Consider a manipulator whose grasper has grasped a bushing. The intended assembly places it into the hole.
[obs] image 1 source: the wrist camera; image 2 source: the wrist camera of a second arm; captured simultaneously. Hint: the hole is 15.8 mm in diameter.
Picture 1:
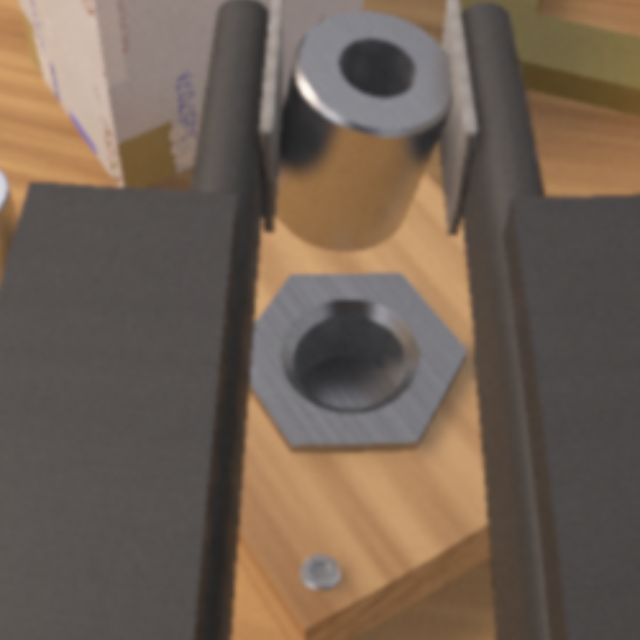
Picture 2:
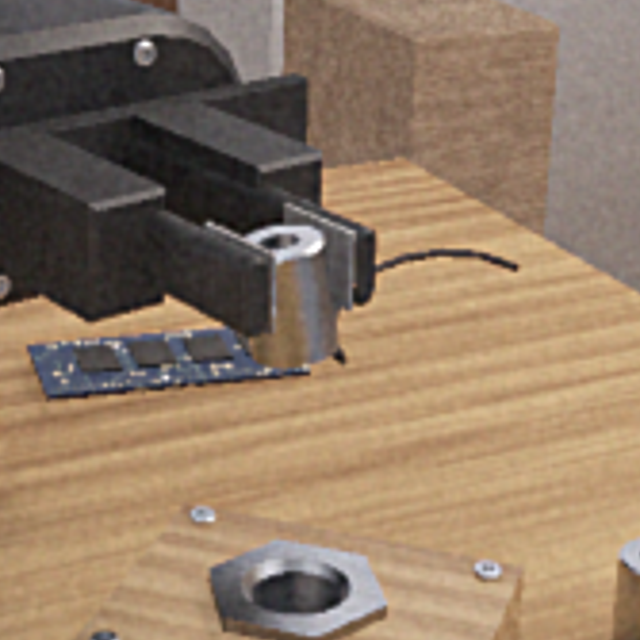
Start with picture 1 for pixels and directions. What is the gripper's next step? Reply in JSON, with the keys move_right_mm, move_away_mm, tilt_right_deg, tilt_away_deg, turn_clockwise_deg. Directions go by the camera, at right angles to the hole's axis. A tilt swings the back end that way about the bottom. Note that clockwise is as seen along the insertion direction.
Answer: {"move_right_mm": 2.8, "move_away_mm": 5.7, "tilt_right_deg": -9, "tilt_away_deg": 5, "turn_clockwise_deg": 0}
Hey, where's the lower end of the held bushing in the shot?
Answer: [338, 190]
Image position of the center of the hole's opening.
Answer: [350, 354]
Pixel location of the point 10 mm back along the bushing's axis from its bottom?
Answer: [357, 133]
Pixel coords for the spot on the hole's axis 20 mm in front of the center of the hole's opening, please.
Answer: [357, 272]
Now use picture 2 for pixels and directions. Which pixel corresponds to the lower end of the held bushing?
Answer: [296, 348]
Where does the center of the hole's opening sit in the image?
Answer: [296, 585]
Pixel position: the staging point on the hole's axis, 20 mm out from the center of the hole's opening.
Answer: [299, 483]
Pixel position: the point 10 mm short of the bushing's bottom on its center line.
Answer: [287, 295]
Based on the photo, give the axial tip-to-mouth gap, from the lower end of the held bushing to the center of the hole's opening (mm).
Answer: 42 mm
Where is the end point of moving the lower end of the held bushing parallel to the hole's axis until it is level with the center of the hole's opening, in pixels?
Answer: [290, 567]
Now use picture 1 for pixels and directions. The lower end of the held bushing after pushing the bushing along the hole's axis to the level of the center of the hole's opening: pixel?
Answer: [327, 387]
